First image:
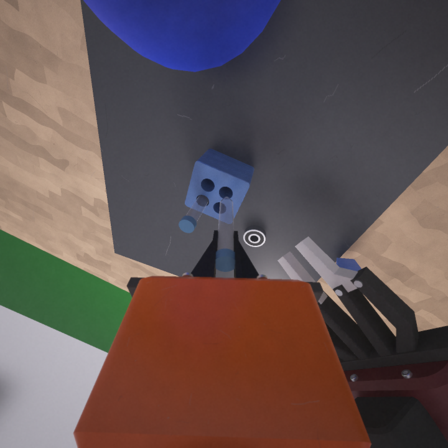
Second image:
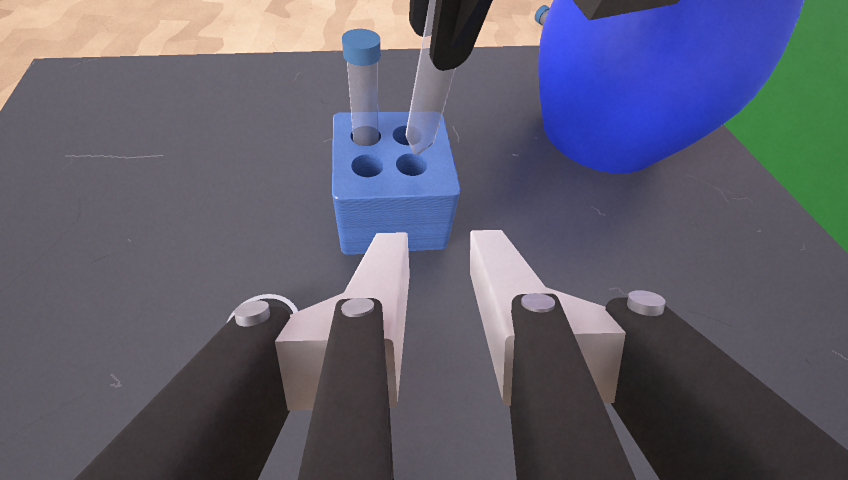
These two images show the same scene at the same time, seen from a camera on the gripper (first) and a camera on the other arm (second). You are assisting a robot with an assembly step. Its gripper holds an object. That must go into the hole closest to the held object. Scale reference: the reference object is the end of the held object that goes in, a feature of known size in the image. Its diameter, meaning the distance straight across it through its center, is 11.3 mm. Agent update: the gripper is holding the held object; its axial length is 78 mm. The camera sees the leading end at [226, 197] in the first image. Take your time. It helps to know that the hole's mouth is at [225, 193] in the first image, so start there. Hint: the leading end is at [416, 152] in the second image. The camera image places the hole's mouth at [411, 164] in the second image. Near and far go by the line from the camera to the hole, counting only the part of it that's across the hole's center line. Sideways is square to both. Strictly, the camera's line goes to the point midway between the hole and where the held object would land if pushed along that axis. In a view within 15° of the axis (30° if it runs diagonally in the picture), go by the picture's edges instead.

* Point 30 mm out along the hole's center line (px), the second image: [416, 103]
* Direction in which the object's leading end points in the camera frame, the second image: [-0.16, 0.41, 0.90]

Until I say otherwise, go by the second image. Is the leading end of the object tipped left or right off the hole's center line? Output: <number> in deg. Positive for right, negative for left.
-4.8

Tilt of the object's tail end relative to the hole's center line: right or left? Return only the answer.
Right
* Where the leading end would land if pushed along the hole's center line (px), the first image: [228, 193]
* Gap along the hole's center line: 9.2 mm

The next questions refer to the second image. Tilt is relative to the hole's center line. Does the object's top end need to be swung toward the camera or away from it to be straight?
The top end needs to be swung away from the camera.

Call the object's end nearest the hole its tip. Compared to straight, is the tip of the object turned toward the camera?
No

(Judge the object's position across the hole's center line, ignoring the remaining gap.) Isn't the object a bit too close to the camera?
Yes

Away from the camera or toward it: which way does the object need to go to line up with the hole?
away

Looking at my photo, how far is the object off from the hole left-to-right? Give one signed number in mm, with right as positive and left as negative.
+1.6 mm
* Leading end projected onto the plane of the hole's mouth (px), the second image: [415, 168]
